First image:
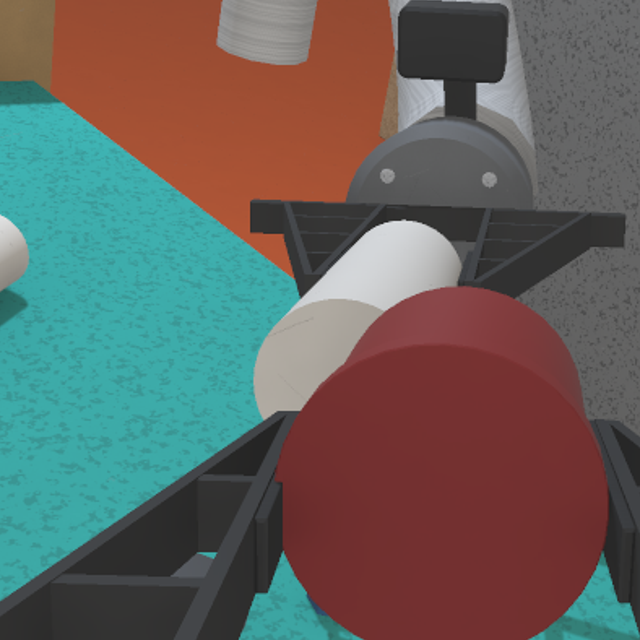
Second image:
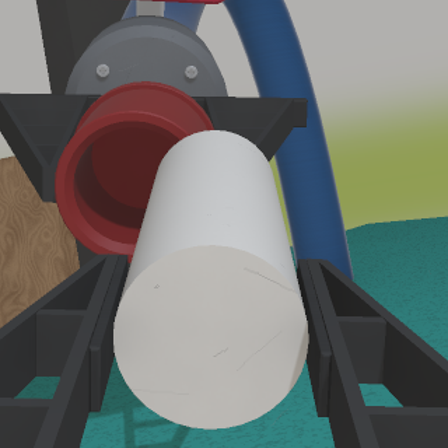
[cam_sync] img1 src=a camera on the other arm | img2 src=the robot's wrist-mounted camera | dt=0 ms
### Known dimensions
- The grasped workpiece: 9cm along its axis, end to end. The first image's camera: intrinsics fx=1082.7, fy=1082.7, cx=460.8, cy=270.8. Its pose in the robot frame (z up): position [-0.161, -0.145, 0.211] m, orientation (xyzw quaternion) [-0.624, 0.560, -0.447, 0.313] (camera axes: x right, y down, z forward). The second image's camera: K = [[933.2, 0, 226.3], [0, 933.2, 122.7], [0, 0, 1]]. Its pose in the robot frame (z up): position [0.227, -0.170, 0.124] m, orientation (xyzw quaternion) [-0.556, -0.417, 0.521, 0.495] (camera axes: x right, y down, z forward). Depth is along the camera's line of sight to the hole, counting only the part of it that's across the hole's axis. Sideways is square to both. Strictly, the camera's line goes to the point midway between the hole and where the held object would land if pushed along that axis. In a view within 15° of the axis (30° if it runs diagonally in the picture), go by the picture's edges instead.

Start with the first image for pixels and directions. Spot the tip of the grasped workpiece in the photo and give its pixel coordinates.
[341, 385]
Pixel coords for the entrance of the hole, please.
[461, 403]
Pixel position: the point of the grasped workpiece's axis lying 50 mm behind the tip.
[381, 316]
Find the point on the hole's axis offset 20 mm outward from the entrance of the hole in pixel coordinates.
[468, 369]
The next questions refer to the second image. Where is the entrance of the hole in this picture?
[133, 188]
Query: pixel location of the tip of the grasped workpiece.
[214, 189]
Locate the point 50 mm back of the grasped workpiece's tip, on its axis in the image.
[213, 254]
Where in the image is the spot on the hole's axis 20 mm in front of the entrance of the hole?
[125, 210]
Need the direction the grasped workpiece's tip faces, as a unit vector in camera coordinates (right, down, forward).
[-0.01, -0.18, 0.98]
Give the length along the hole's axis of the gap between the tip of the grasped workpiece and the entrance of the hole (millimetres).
3.1 mm
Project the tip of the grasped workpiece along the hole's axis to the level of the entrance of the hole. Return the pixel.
[214, 186]
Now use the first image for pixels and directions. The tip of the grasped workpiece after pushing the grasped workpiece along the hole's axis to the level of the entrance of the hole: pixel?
[337, 390]
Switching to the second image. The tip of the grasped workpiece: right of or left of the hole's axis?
right
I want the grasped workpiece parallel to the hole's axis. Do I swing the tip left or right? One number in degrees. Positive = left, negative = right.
0
